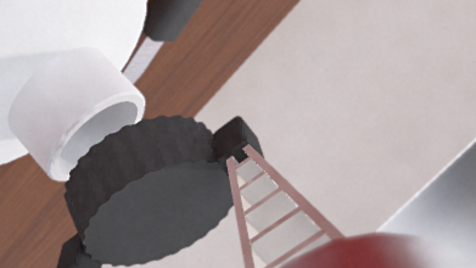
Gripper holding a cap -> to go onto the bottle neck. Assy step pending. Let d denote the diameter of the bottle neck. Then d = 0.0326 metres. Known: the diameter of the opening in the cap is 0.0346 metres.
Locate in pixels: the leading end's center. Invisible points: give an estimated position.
(141, 172)
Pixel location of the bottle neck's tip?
(98, 138)
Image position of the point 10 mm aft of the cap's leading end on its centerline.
(156, 203)
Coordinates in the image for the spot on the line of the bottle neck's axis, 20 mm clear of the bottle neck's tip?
(146, 193)
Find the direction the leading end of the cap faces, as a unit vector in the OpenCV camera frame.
[-0.37, -0.76, 0.54]
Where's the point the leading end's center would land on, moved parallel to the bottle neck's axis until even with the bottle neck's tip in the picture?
(98, 125)
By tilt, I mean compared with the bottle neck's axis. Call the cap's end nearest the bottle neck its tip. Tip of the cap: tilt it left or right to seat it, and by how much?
Left by 13°
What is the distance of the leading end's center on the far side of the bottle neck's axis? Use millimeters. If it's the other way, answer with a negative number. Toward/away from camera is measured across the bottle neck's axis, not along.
-6.5
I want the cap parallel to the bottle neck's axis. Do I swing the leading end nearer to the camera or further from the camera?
Nearer
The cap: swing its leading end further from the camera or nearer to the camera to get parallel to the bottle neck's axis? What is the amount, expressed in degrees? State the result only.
Nearer, 16°
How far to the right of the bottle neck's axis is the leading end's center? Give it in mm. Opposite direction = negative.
2.4
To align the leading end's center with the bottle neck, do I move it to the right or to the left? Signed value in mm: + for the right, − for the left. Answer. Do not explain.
-2.4
